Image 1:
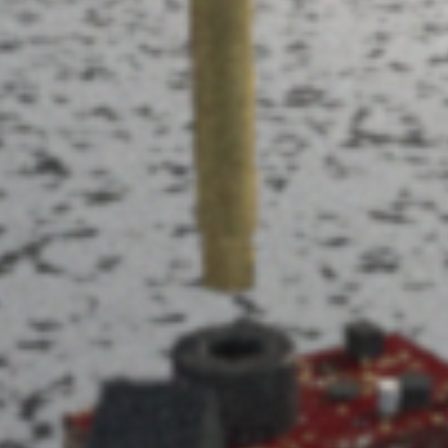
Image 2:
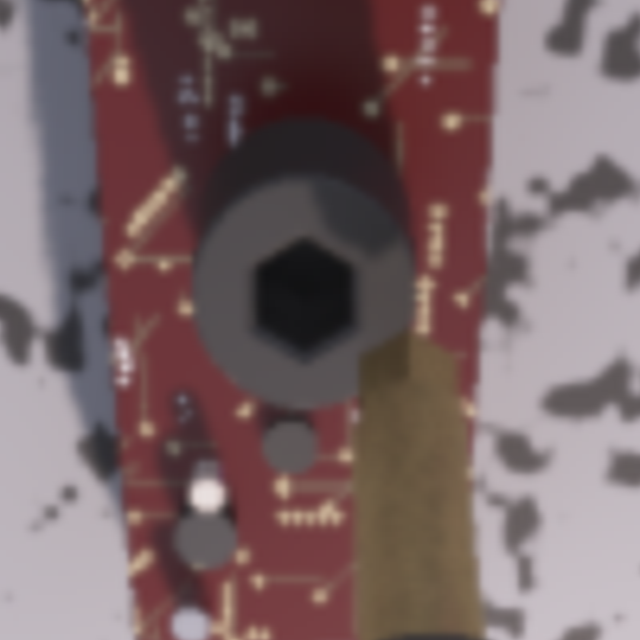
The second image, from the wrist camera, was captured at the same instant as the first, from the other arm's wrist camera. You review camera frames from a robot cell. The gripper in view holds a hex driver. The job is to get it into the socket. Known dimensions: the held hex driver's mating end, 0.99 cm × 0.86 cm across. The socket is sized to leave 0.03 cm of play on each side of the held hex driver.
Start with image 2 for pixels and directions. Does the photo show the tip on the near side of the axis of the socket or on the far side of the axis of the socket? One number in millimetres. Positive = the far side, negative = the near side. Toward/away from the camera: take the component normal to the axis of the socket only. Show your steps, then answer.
Image 2: tip at [406, 380], socket at [304, 298]
Image 1: tip at [228, 285], socket at [234, 346]
Let g be the gap along the axis, d the offset away from image 2's camera, and s the offset to the right in image 2
s ≈ 9.0 mm
In image 2 it looks 6.4 mm out along the axis: 0.4 g + 0.91 d - 0.05 s = 6.4
In image 1 it looks 10.0 mm out along the axis: 0.92 g + 0.2 d + 0.34 s = 10.0
Solving: g = 6.5 mm, d = 4.7 mm
Answer: 4.7

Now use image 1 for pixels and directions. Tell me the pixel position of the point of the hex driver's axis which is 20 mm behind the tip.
[225, 168]

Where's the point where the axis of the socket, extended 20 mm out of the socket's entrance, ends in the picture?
[231, 228]

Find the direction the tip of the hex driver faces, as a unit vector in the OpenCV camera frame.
[-0.03, 0.90, 0.43]

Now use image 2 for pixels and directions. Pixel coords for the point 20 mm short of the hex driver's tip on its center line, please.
[412, 494]

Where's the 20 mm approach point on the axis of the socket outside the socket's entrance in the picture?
[302, 406]

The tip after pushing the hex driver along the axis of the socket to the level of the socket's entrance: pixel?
[404, 346]

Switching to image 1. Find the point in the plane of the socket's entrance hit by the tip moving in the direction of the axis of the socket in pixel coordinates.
[229, 322]
